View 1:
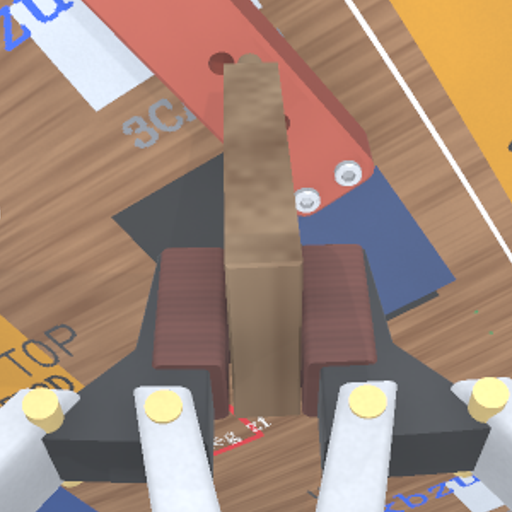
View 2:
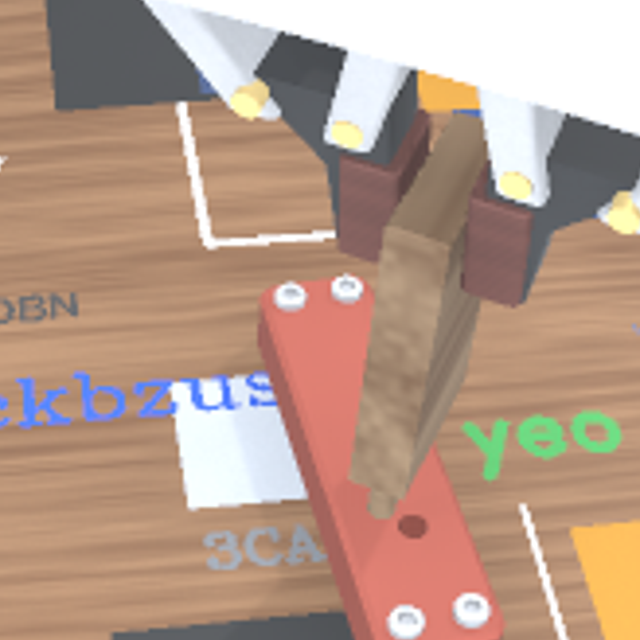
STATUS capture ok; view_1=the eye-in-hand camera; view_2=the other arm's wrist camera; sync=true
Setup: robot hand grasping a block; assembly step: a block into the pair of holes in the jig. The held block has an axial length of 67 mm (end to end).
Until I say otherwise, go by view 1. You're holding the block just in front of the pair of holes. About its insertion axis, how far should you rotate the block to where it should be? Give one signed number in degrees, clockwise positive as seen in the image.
-37.6°

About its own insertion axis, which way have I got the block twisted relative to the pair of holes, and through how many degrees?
Clockwise, through 37.6 degrees.
